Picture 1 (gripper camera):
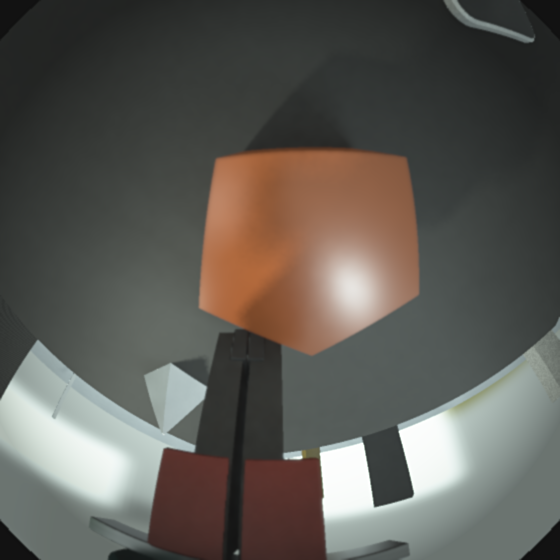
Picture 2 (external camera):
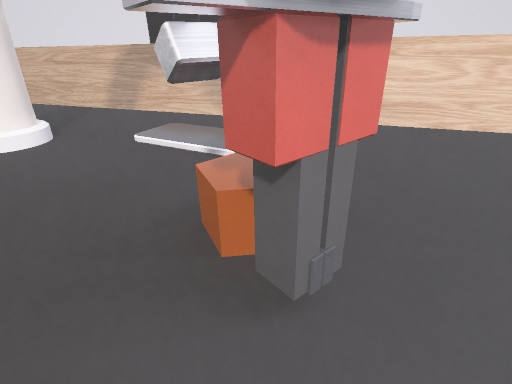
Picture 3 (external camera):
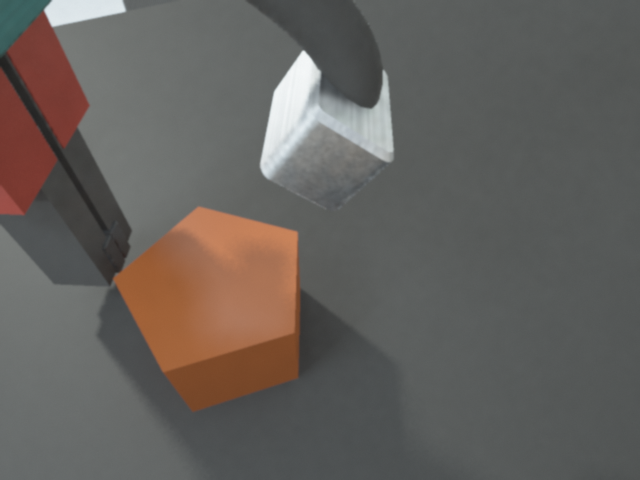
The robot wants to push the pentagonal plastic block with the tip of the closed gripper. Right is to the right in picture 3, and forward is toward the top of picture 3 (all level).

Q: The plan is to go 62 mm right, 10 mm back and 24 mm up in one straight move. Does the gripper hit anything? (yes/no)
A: yes
